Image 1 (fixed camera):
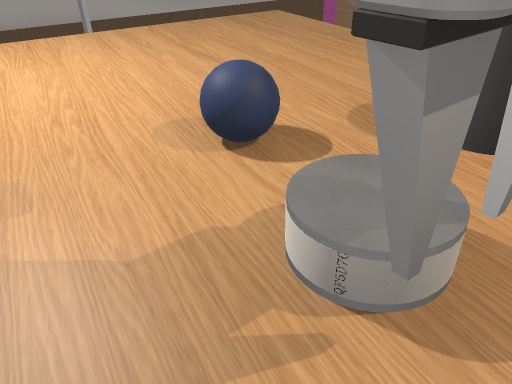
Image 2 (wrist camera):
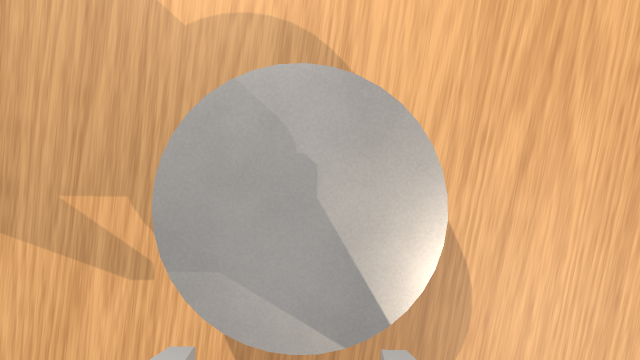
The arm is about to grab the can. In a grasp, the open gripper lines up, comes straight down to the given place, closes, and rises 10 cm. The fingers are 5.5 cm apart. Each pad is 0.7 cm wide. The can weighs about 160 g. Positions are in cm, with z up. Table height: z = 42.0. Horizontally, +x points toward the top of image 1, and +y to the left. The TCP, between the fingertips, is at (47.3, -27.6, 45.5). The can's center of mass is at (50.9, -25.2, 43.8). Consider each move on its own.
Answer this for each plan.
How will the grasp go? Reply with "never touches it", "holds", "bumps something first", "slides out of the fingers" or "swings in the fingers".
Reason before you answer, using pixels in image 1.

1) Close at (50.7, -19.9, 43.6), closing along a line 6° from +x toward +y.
Open fingertips: (257, 200) and (271, 268)
Their height above the table: 1.6 cm
Way in: clear.
Between the pads: nothing. They close 0.8 cm to the side of it.
Answer: never touches it

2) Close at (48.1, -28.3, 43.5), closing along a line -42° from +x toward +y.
Open fingertips: (427, 299) and (473, 235)
Their height above the table: 1.5 cm
Way in: clear.
The fingers overlap it by 2.0 cm from their tips.
They meet a corner or a slope.
That's too steep for friction to hold.
Answer: slides out of the fingers
